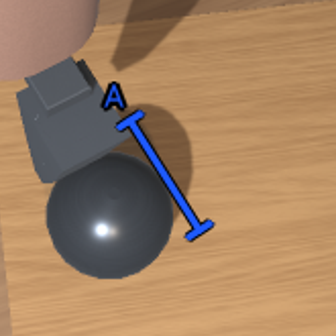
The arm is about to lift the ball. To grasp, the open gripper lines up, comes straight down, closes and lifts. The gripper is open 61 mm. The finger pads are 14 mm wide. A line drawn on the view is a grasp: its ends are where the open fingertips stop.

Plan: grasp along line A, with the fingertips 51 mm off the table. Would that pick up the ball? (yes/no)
no
